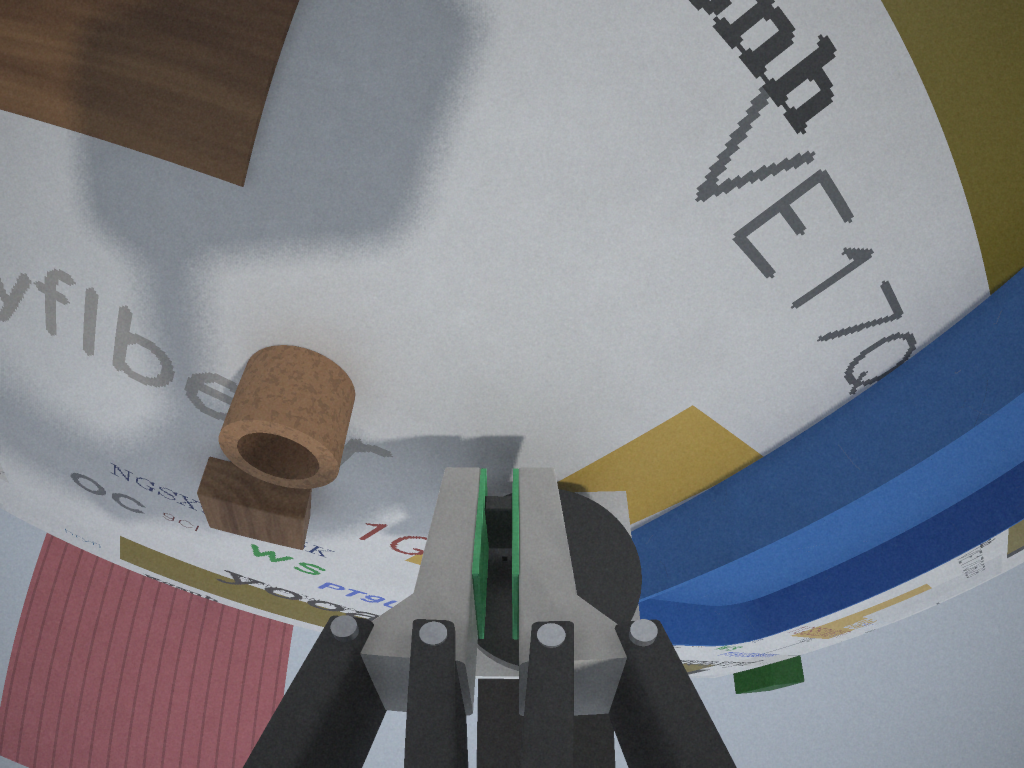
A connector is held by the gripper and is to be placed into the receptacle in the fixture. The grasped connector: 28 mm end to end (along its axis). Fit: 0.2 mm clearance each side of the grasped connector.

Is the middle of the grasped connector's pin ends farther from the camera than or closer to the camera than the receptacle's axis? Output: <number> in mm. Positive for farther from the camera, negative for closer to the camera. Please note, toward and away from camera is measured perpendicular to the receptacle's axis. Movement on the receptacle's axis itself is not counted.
1.1
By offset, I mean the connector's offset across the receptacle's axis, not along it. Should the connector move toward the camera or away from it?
toward
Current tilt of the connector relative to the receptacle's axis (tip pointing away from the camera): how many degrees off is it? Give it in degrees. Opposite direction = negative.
-2
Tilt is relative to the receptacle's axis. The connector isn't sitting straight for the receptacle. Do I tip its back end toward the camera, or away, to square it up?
Toward
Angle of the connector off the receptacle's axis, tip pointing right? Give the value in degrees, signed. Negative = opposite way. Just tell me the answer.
-1
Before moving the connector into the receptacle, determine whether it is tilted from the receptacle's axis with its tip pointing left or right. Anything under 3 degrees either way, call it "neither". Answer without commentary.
neither
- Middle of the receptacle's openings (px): [509, 558]
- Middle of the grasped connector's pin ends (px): [501, 552]
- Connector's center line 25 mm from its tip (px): [499, 508]
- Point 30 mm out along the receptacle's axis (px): [506, 510]
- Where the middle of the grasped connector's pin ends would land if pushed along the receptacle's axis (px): [502, 555]
